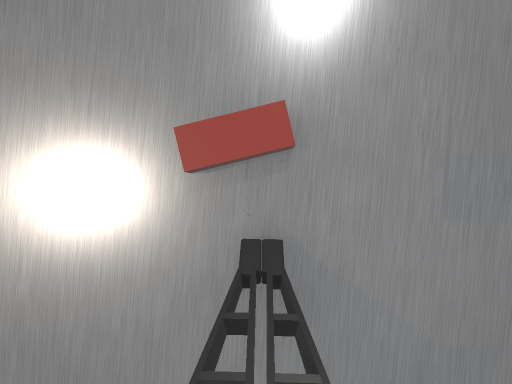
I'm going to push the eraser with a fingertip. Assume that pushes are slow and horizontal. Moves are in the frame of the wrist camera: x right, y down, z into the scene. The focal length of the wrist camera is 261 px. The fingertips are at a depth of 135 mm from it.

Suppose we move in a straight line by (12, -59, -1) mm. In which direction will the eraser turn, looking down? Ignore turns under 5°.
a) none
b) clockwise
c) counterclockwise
c
